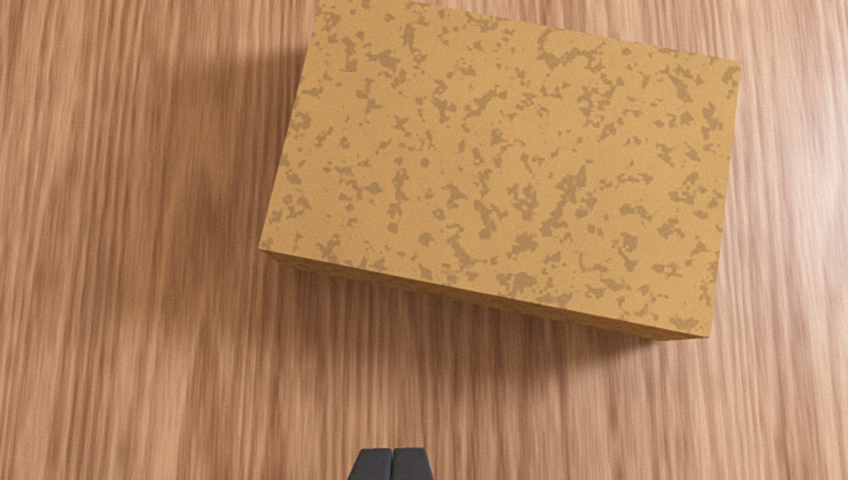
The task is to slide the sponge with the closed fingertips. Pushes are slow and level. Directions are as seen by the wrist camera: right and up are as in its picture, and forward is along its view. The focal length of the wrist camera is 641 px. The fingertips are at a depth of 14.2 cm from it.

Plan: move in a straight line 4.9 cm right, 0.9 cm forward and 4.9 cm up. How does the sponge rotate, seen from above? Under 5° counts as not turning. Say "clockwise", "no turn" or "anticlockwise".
anticlockwise
